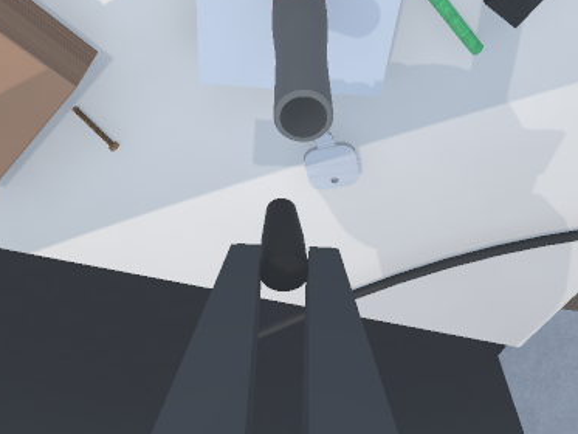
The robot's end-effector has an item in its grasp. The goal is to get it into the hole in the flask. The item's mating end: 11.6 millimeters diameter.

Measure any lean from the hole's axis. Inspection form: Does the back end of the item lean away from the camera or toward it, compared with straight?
The back end leans 5° toward the camera.
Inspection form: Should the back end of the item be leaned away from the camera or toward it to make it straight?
The back end should be leaned 5° away from the camera.
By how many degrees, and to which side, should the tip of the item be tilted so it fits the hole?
3° to the right
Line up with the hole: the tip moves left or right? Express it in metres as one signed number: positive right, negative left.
+0.006
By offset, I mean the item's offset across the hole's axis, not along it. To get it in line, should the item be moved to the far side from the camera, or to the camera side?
To the camera side, 31 mm.
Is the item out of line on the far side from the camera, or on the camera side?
On the far side from the camera, 31 mm.
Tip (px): (281, 210)
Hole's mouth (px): (303, 117)
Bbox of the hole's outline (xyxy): [279, 96, 327, 137]
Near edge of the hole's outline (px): (303, 96)
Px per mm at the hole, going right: 4.0
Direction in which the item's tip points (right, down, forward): [-0.05, -0.61, 0.79]
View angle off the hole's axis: 32 degrees
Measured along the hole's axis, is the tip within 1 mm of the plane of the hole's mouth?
Yes
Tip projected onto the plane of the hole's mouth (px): (281, 209)
